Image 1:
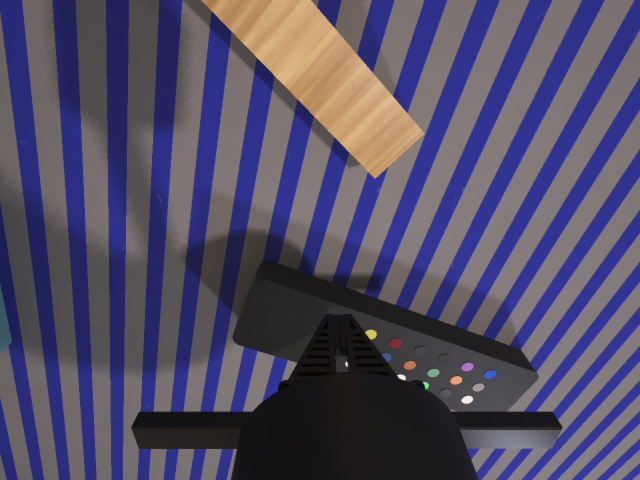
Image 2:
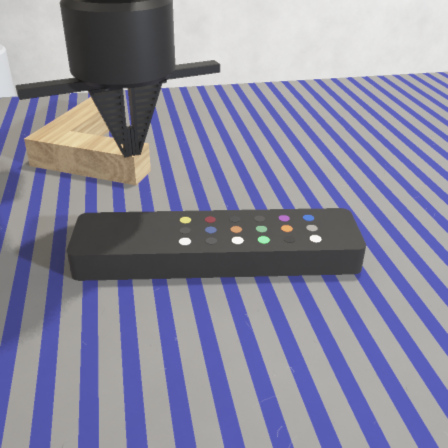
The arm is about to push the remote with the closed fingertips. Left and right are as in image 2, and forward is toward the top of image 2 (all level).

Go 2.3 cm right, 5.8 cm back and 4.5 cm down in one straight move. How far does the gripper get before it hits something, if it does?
About 5.8 cm
